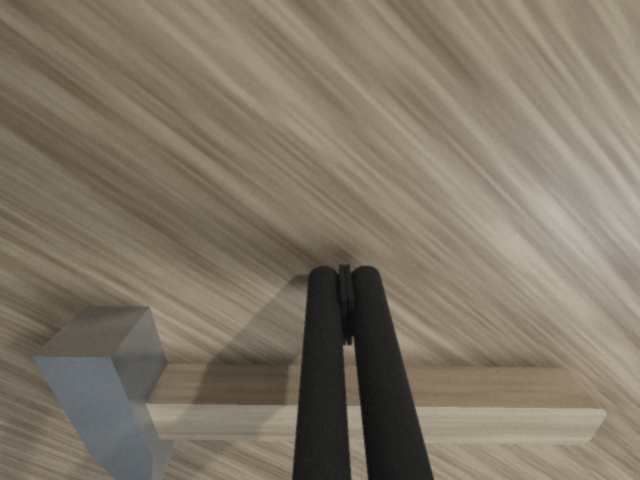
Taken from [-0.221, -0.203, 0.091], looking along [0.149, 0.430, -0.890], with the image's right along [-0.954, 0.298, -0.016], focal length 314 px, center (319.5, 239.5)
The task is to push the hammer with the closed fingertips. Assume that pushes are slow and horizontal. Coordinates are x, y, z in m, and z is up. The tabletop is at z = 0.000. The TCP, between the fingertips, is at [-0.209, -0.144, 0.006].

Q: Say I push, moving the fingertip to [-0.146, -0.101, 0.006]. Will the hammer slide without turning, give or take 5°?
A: No.
